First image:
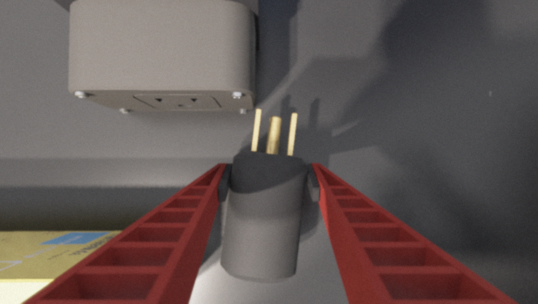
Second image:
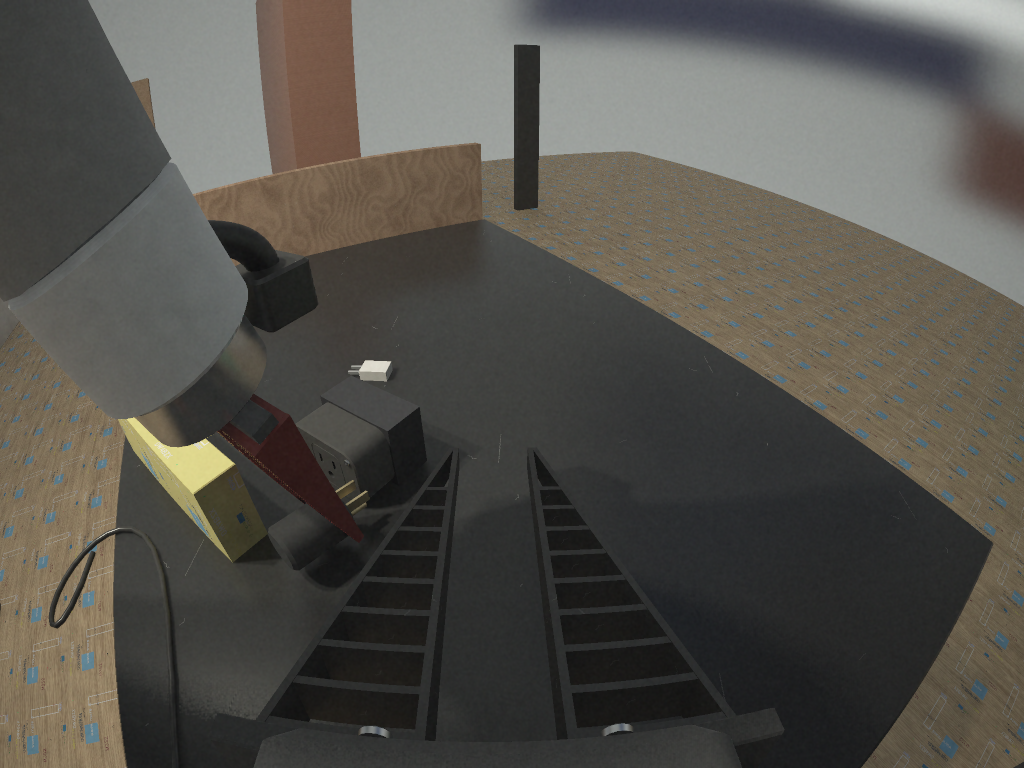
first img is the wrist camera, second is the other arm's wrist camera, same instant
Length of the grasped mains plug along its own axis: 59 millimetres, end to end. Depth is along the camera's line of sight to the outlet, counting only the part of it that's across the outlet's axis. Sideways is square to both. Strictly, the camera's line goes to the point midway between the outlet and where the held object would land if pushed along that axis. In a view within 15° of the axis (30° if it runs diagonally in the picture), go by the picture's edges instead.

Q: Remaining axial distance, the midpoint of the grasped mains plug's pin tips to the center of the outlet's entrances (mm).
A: 5 mm
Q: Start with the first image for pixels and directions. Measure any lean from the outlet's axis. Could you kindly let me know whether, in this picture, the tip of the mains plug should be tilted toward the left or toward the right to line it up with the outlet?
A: The tip should be tilted toward the left.
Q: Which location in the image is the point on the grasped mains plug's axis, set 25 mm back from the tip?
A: x=268, y=180
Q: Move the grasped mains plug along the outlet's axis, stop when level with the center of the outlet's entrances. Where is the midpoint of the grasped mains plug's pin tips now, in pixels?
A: x=276, y=102
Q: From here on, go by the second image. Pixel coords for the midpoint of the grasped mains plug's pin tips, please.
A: x=363, y=495
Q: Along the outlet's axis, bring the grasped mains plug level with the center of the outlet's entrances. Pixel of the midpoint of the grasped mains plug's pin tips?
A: x=368, y=490
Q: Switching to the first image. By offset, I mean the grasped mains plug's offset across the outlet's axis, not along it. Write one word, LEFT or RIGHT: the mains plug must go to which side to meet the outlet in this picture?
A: LEFT
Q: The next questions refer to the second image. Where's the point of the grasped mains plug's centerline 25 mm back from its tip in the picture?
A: x=328, y=518
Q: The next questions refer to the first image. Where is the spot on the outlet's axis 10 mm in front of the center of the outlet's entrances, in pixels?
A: x=181, y=129
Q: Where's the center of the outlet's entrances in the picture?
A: x=181, y=103
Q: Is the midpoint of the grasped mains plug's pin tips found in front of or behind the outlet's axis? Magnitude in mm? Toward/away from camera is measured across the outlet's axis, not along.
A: In front, 5 mm
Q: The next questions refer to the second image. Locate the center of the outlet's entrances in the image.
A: x=329, y=467
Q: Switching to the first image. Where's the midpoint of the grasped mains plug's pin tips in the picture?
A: x=276, y=114
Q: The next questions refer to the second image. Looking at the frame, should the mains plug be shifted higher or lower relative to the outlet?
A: Higher
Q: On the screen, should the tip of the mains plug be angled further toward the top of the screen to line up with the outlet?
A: Yes
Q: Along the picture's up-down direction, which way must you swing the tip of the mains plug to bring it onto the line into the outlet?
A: Upward
